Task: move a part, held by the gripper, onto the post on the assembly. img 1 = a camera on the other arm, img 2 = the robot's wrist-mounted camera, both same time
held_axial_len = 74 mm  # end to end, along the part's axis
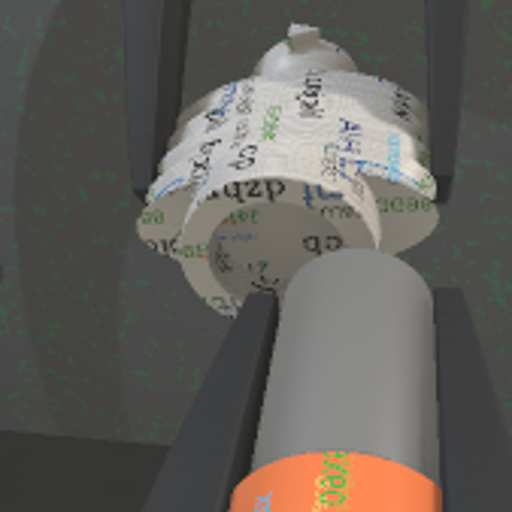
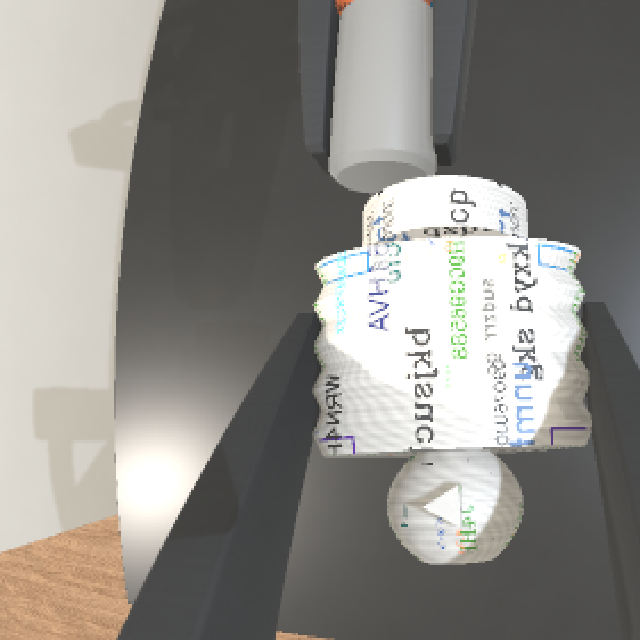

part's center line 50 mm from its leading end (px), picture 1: (301, 119)
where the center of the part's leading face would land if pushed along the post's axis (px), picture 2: (444, 170)

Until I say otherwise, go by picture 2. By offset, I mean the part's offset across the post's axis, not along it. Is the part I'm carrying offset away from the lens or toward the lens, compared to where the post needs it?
It's offset toward the lens.

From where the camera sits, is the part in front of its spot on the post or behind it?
in front

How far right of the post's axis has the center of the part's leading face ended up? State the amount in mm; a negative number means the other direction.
14

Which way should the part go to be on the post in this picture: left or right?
left
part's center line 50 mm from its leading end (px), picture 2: (452, 442)
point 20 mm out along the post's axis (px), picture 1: (364, 242)
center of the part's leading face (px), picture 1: (278, 260)
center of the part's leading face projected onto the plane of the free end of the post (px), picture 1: (270, 294)
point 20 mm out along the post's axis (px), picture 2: (381, 261)

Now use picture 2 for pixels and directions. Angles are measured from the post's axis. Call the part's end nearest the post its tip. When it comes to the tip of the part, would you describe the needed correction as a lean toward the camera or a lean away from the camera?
Toward

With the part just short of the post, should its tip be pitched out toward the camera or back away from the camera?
Out toward the camera
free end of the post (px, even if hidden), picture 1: (358, 304)
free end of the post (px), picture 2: (382, 178)
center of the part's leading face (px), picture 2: (445, 213)
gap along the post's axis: 10 mm

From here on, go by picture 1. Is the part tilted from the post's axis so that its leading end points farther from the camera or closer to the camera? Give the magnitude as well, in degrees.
farther, 6.4 degrees

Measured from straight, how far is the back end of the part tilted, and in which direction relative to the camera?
6.4°, toward the camera
